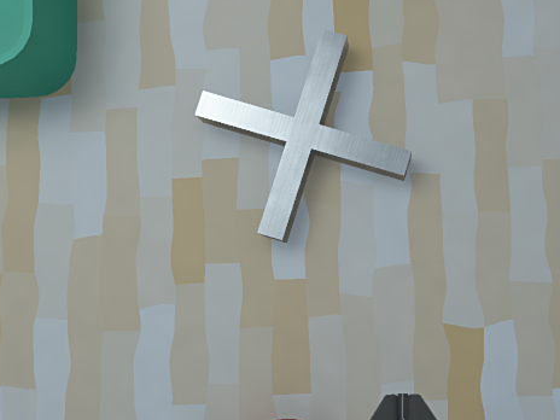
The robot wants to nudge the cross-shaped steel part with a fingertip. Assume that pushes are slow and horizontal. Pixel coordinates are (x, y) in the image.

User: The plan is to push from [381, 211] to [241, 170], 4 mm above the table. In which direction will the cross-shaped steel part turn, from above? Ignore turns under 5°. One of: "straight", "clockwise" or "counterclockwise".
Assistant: clockwise
